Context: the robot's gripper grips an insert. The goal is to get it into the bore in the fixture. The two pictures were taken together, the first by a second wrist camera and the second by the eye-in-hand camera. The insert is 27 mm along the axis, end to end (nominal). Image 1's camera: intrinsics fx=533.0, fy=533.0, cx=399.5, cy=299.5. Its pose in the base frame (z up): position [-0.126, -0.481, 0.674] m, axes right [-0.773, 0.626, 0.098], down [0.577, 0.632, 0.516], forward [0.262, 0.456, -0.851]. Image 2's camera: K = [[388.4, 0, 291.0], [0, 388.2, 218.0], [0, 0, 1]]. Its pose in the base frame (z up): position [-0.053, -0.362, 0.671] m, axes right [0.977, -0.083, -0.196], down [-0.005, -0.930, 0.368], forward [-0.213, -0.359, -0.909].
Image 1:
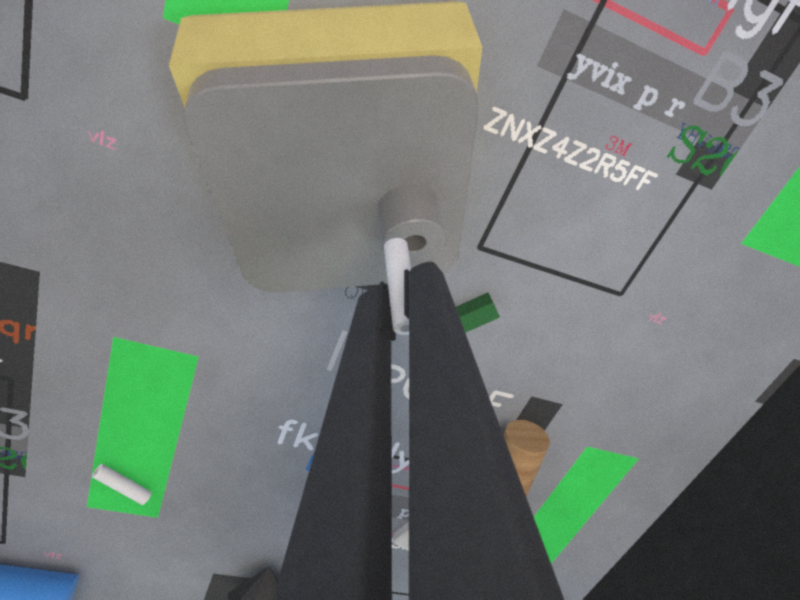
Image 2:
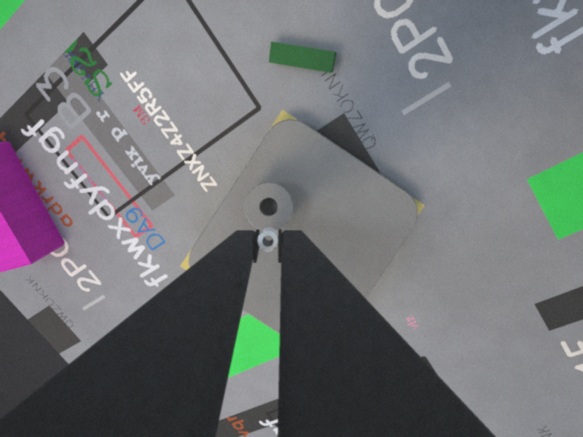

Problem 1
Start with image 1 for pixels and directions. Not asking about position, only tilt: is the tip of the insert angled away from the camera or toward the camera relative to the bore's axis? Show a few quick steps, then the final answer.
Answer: If it were straight, the insert would be seen about 49° from end-on
It's seen about 51° from end-on
Its back end leans 51 - 49 = 2° away from the camera, so its tip points toward the camera
=> toward
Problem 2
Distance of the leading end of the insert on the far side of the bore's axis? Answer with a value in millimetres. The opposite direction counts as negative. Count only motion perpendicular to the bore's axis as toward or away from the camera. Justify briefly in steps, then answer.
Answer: Tip at (395, 245), bore at (414, 243)
Gap along the axis ≈ 8.3 mm
Pushed straight in, it lands at (392, 224)
Its miss has a component of 22.0 px toward the camera
Scale that way ≈ 2.26 px/mm
Offset = 22.0 / 2.26 = 9.7 mm
=> -9.7
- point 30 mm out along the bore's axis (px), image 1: (427, 324)
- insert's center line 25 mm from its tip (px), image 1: (405, 320)
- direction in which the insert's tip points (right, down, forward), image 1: [-0.10, -0.83, 0.55]
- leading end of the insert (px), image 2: (269, 235)
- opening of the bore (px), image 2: (268, 206)
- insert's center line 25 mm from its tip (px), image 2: (268, 240)
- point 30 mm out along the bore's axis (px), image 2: (265, 208)
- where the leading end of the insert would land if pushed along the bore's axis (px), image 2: (269, 234)
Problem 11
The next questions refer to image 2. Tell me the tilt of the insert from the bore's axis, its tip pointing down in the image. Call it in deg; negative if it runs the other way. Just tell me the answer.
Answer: 2
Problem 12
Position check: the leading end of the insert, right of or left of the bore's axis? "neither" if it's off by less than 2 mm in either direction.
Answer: neither
